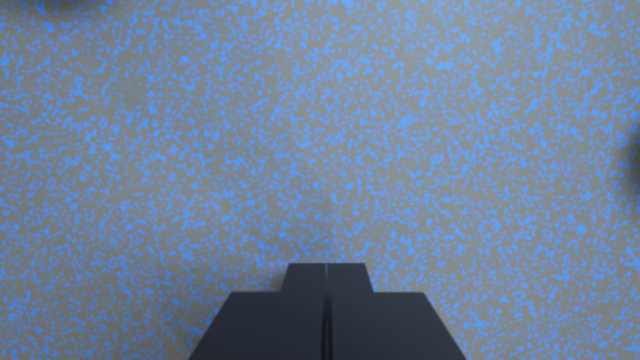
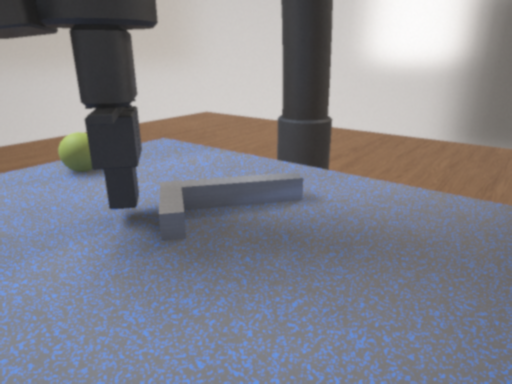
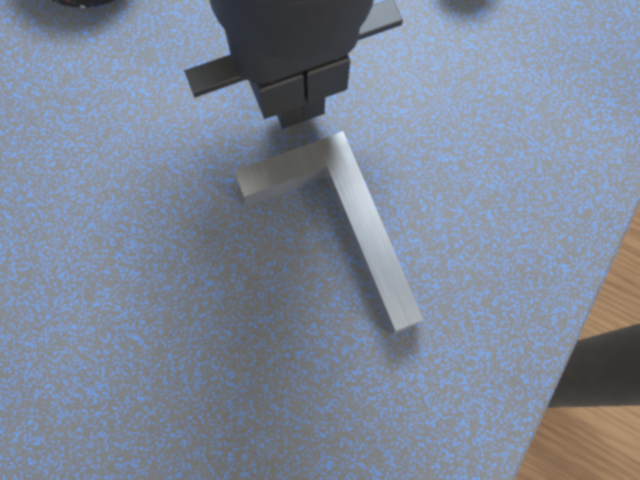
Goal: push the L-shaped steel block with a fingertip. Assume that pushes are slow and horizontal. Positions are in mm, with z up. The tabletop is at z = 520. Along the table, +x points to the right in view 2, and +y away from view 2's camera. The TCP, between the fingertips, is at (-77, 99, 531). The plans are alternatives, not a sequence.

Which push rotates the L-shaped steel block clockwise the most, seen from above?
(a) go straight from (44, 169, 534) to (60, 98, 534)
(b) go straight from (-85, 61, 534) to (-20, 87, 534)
(a)

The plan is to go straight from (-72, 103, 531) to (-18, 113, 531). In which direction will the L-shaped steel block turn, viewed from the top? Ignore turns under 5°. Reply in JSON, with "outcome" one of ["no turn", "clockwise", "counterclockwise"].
{"outcome": "no turn"}

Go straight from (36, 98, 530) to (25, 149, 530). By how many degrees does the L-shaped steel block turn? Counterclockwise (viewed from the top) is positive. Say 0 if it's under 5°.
31

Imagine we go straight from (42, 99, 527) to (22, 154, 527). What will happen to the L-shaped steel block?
It slides, and turns counterclockwise by about 35° (seen from above).

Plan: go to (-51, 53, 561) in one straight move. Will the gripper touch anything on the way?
No.

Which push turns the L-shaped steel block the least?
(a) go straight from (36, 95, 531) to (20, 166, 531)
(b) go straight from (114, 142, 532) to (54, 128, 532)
(b)

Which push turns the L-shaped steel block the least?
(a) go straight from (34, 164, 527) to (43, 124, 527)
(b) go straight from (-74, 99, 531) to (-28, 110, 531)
(b)

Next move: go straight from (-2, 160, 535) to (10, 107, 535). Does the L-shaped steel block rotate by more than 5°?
Yes.

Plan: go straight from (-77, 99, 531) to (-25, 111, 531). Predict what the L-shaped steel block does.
It slides along with almost no turn.

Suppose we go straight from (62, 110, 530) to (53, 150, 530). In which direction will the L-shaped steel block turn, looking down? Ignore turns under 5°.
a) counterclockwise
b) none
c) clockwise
a

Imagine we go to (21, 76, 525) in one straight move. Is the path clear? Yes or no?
No
